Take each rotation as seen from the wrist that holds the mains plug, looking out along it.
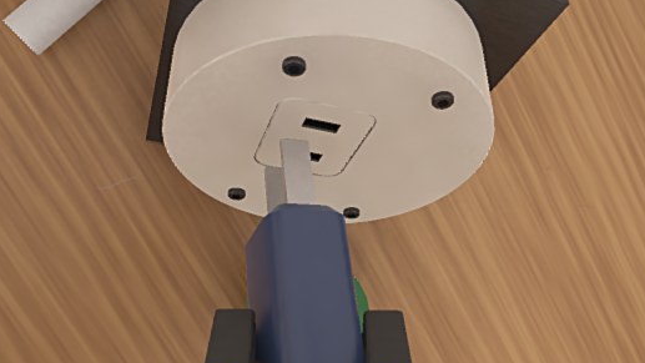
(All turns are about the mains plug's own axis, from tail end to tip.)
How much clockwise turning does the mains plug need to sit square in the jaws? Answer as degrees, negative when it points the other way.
-19
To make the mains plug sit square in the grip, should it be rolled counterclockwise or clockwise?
Counterclockwise
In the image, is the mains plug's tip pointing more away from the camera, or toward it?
Away
